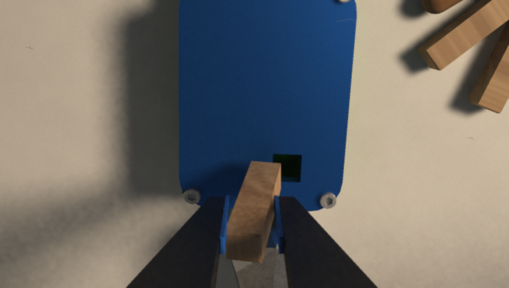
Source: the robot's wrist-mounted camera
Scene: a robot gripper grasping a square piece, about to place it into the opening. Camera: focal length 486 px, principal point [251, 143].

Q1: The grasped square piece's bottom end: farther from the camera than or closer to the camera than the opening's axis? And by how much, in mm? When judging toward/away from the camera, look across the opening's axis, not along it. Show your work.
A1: Tip at [266, 174], opening at [286, 168]
Gap along the axis ≈ 9.4 mm
Pushed straight in, it lands at [265, 166]
Its miss has a component of 4.8 px closer to the camera
Scale that way ≈ 2.4 px/mm
Offset = 4.8 / 2.4 = 2.0 mm
Answer: closer, 2.0 mm

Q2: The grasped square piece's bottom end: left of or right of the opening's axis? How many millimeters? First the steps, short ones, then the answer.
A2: Tip at [266, 174], opening at [286, 168]
Gap along the axis ≈ 9.4 mm
Pushed straight in, it lands at [265, 166]
Its miss has a component of 20.4 px left
Scale that way ≈ 2.51 px/mm
Offset = 20.4 / 2.51 = 8.1 mm
Answer: left, 8.1 mm

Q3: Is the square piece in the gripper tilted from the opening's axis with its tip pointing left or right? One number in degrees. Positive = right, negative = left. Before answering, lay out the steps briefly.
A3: Tip at [266, 174]
30 mm back along its center line: [251, 221]
If it were straight, that would be at [269, 202]
The difference has a component of 21.0 px left
At about 3.09 px/mm, that's 21.0 / 3.09 = 6.8 mm
Its back end leans asin(6.8 / 30) = 13° that way, so its tip points right
Answer: +13

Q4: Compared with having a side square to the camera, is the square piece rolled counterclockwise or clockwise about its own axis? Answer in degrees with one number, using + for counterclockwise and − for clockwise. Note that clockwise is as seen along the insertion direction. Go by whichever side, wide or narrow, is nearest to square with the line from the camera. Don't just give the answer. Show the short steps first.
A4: Across its tip, its midline runs from [253, 172] to [279, 175]
Square to the camera, that would run from [254, 170] to [278, 177]
So it's rolled about 15° counterclockwise
Answer: +15

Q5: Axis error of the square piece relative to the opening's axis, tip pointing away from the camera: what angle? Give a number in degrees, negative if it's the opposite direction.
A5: -12

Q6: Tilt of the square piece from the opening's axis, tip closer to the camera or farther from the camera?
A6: closer

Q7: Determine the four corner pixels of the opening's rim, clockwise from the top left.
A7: [273, 153], [302, 154], [300, 182], [271, 181]

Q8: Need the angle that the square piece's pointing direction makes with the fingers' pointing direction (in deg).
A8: 18°

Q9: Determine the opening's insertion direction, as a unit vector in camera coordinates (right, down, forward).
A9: [0.00, -0.25, 0.97]

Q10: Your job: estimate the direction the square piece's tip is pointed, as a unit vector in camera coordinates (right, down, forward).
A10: [0.19, -0.47, 0.86]
